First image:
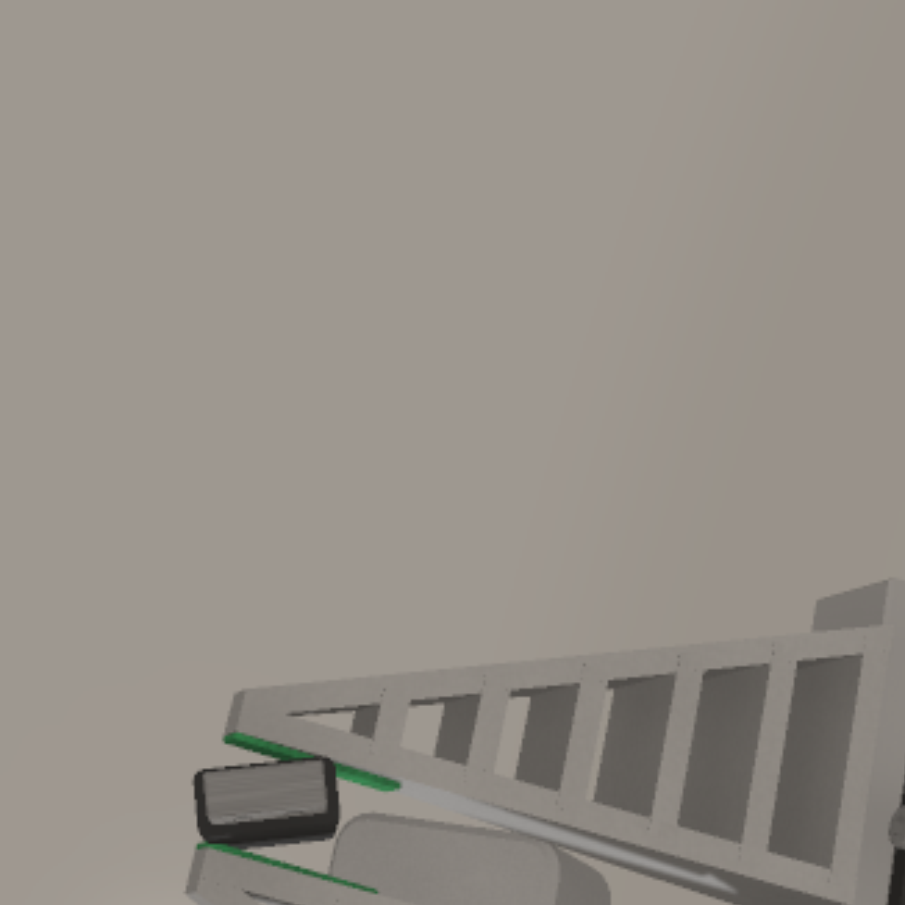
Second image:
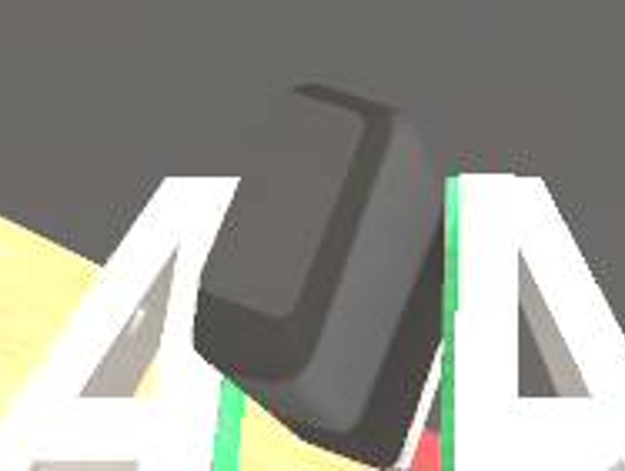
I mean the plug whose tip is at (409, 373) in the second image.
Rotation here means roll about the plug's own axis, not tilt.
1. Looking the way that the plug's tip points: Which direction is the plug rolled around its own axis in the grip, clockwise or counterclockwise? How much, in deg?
Clockwise, 20°
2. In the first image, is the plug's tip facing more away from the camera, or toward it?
Toward
